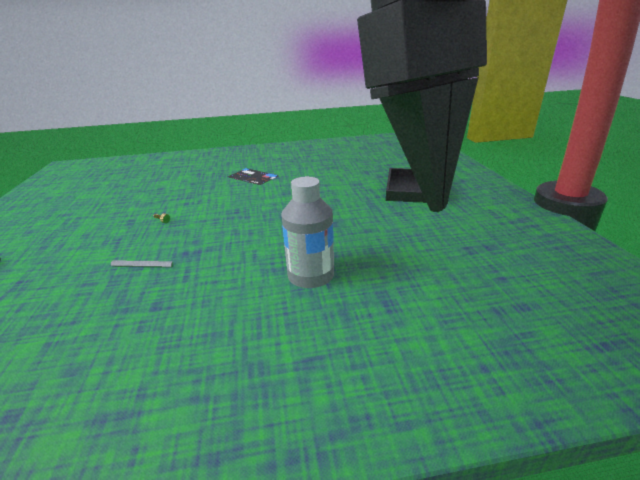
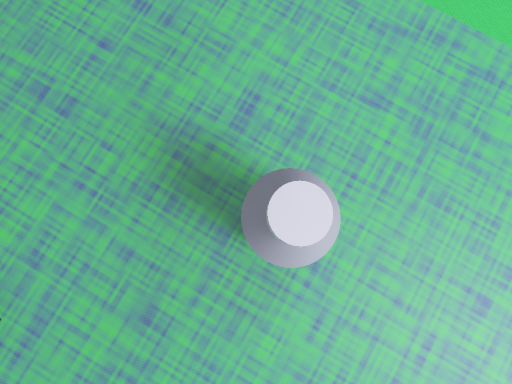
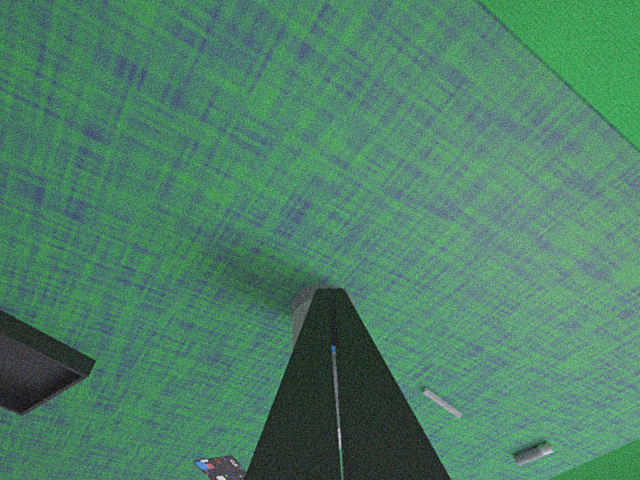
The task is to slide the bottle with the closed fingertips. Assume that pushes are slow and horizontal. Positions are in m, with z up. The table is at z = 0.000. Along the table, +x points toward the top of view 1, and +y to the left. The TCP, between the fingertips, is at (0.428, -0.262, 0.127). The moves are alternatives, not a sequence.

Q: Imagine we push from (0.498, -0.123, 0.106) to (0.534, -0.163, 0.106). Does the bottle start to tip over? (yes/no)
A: yes

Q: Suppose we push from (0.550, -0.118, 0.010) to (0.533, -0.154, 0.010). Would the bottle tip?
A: No.

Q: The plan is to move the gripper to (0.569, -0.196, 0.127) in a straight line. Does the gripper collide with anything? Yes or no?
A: No

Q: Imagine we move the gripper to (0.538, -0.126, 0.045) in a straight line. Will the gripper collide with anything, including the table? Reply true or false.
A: true

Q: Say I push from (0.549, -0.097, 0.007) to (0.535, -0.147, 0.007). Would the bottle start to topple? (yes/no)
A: no
